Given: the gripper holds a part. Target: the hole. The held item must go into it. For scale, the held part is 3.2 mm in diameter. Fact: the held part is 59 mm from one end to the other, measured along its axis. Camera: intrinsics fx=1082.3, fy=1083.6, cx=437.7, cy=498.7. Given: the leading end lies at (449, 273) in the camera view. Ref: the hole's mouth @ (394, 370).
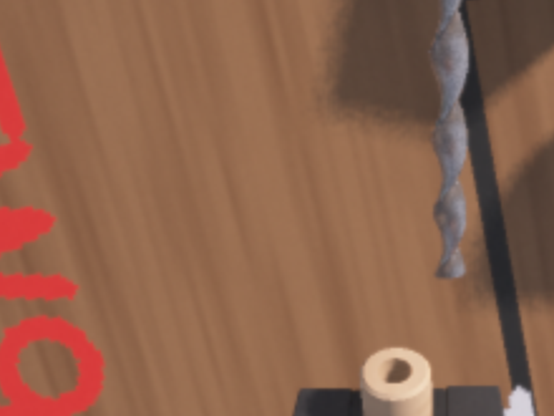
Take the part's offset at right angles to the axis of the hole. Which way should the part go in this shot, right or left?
It should go left.
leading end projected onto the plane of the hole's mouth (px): (450, 308)
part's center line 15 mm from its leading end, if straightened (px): (447, 141)
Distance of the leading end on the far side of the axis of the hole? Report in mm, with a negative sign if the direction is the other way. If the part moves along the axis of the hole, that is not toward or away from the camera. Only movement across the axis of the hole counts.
+8.3
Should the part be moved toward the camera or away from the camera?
toward the camera
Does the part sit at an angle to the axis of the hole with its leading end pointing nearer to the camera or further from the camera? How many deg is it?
1° further
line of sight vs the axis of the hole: 44°
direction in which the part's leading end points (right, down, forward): [0.01, 0.58, 0.81]
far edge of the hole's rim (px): (394, 358)
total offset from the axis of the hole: 10.1 mm
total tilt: 2°
